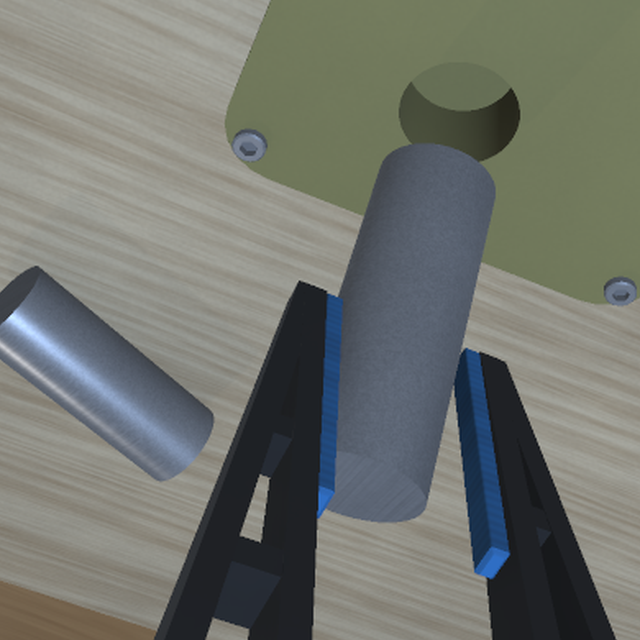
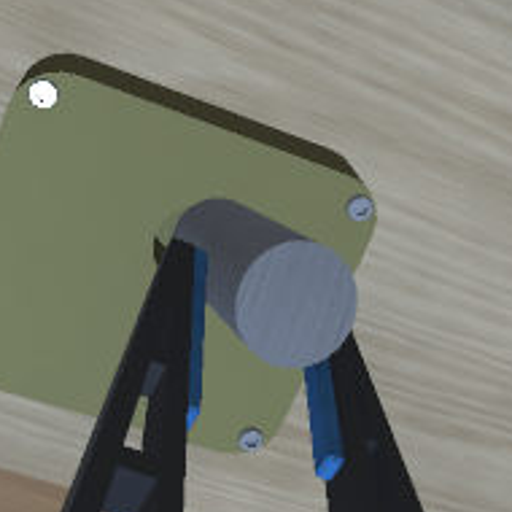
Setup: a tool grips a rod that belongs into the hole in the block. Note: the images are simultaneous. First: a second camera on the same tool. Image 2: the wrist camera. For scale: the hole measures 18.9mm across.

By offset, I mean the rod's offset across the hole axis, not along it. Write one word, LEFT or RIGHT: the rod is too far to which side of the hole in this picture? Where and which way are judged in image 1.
LEFT

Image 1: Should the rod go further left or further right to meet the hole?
right

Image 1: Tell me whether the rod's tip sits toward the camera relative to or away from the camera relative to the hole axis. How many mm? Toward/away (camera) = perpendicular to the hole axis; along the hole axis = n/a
away, 6 mm

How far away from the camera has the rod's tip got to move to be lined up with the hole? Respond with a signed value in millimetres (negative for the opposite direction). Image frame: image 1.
-6

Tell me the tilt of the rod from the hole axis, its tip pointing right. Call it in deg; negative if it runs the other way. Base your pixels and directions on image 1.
8

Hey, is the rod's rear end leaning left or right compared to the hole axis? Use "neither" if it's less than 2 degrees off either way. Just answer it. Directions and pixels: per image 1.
left

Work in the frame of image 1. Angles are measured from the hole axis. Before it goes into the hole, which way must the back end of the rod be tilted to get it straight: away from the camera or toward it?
The back end must be tilted 14° toward the camera.

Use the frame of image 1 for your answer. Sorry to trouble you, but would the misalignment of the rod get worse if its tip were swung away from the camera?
No
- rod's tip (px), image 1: (437, 184)
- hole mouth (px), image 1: (459, 114)
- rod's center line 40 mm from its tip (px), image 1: (372, 421)
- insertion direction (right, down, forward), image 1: [0.07, -0.56, 0.83]
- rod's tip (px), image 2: (216, 244)
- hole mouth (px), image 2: (199, 247)
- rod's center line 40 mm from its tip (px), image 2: (278, 290)
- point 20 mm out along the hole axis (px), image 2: (206, 292)
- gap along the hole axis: 11 mm
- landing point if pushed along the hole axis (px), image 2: (212, 221)
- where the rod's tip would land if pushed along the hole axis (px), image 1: (440, 143)

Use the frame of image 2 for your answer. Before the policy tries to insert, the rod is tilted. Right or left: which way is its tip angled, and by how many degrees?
Left, 11 degrees

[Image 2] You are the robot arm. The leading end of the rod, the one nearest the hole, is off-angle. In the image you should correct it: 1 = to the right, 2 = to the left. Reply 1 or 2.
1

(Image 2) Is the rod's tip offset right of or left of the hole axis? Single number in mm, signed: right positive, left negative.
4

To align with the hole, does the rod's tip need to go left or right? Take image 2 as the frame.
left
